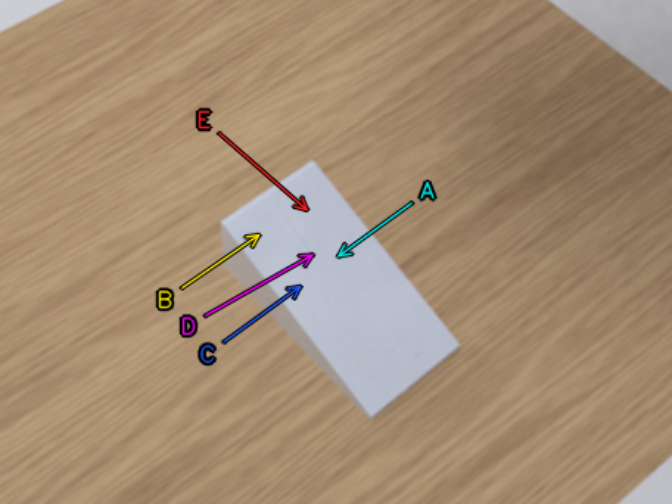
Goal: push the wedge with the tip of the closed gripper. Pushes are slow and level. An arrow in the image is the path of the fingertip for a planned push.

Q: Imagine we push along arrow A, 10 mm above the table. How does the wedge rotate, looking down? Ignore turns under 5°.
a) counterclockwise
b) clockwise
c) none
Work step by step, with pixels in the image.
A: The push goes from [411, 203] to [338, 255].
In the image, it goes mostly left.
The center of mass is at [319, 272].
The push's line passes through the center of mass.
Pushing left, through the center of mass, slides it with almost no turn.
Answer: c
